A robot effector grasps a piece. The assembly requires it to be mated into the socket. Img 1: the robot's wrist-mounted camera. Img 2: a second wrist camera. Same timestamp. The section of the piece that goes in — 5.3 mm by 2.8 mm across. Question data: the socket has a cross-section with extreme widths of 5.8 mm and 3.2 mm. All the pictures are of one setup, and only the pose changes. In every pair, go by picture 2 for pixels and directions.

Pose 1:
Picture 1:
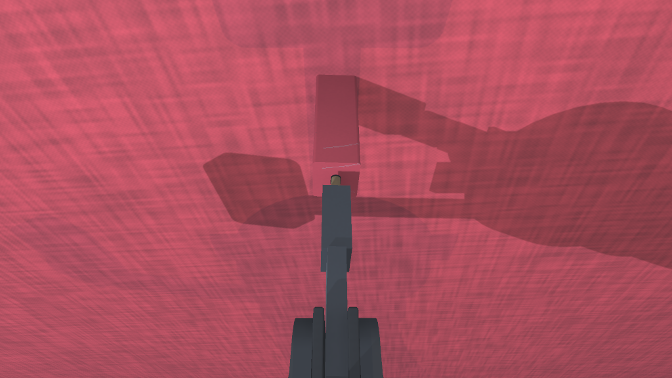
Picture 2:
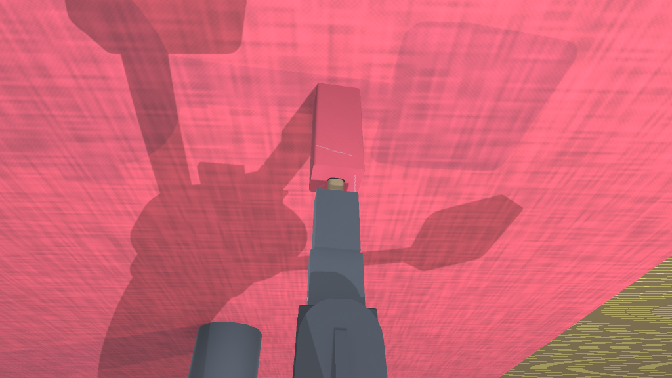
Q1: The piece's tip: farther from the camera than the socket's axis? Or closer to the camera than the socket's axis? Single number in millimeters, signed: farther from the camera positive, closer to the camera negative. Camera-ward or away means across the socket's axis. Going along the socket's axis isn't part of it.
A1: 0.0
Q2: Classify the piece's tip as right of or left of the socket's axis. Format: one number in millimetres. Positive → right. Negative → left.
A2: -0.1
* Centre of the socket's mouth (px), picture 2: (336, 180)

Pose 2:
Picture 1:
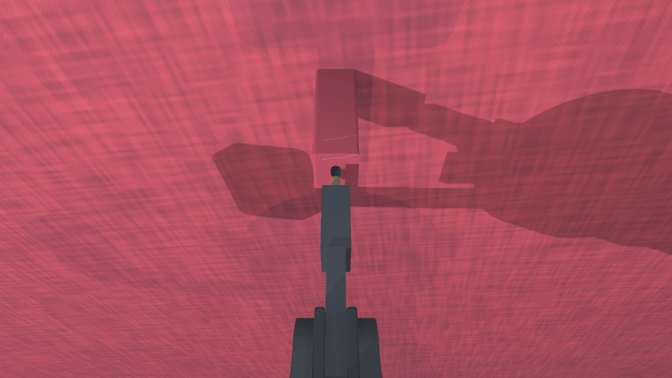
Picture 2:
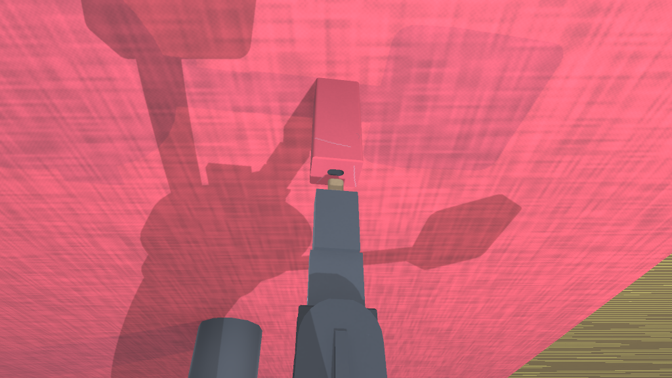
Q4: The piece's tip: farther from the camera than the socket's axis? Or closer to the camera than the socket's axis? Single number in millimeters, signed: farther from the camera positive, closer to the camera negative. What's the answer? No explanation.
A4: 0.0
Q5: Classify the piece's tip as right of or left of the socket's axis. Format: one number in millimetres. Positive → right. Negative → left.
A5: 0.0
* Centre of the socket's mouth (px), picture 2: (335, 172)

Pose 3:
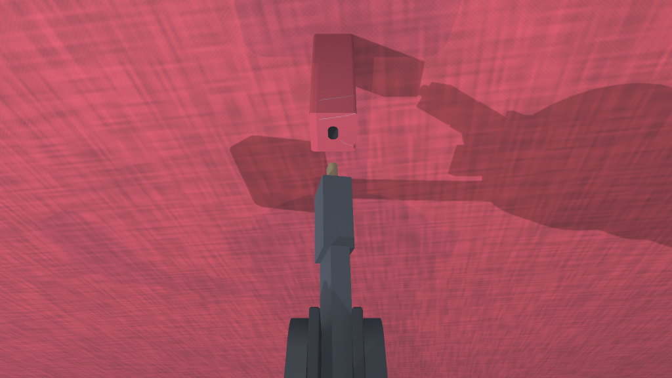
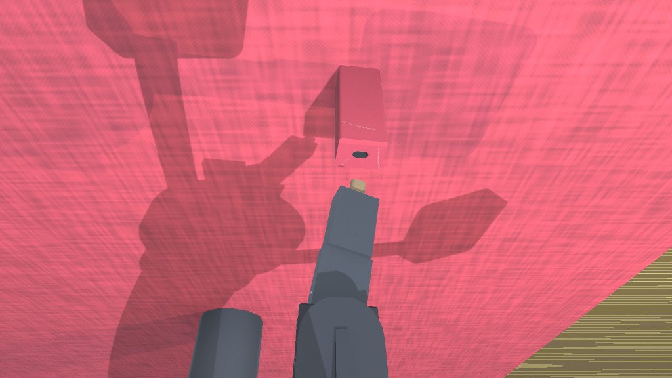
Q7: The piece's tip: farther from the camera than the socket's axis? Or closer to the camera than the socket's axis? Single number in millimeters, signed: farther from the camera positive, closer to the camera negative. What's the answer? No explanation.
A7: -0.5
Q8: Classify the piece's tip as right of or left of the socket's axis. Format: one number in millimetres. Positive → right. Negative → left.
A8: -1.2
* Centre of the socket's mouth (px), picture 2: (360, 154)

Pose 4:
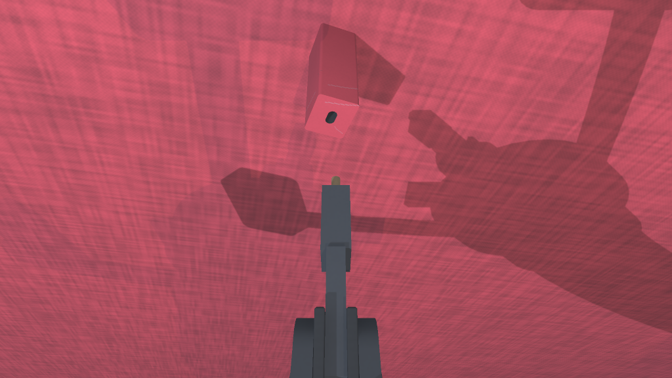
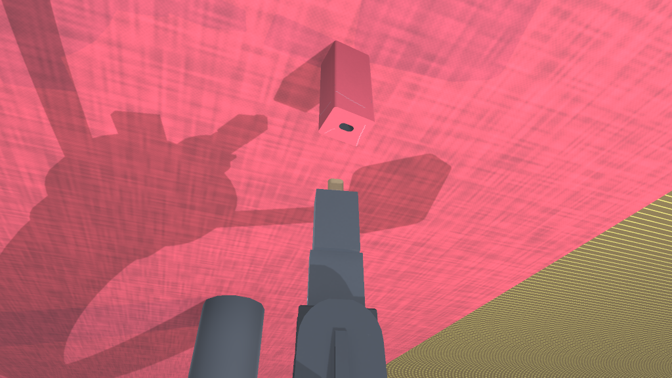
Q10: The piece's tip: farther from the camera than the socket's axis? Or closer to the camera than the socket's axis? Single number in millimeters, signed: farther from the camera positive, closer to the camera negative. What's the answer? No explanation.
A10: 1.0
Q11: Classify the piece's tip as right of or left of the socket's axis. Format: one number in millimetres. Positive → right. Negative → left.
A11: -4.0
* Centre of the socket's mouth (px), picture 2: (346, 127)

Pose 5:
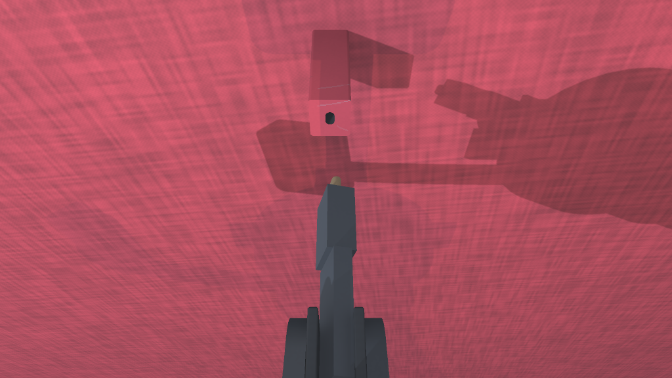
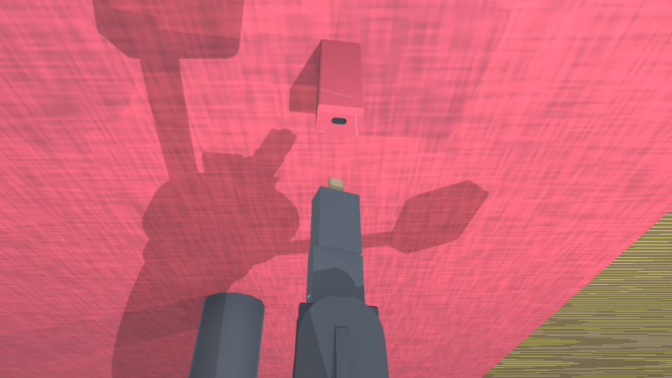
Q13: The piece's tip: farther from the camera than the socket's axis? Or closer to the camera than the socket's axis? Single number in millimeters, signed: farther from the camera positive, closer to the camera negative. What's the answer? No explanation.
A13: 1.7
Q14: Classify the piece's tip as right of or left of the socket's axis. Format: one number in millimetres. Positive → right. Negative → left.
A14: -1.4
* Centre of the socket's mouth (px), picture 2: (339, 121)

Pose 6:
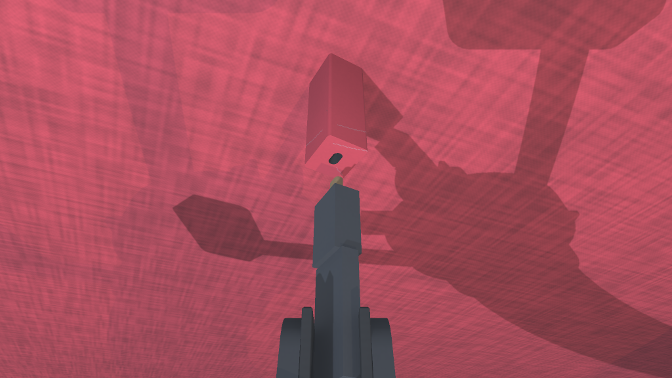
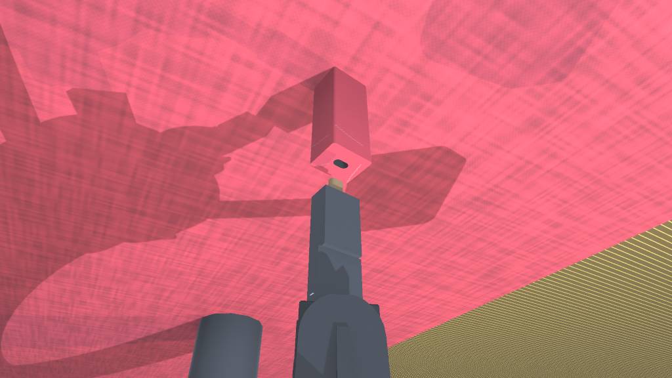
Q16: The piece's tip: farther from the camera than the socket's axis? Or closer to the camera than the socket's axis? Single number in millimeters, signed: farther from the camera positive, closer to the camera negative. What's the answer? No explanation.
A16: 0.0
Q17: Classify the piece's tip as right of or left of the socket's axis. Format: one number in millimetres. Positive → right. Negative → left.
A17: -1.8
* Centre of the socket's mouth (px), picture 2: (340, 164)
